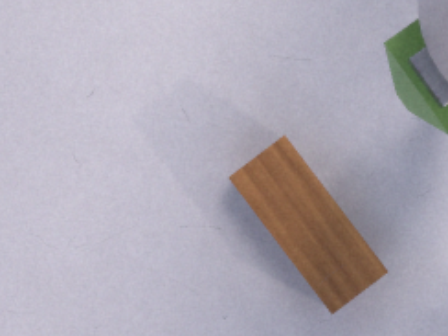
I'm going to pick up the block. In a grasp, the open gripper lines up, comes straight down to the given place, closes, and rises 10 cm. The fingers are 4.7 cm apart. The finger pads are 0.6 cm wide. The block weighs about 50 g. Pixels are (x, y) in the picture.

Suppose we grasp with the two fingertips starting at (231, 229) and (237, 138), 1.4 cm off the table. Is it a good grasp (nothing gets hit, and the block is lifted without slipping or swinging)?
No
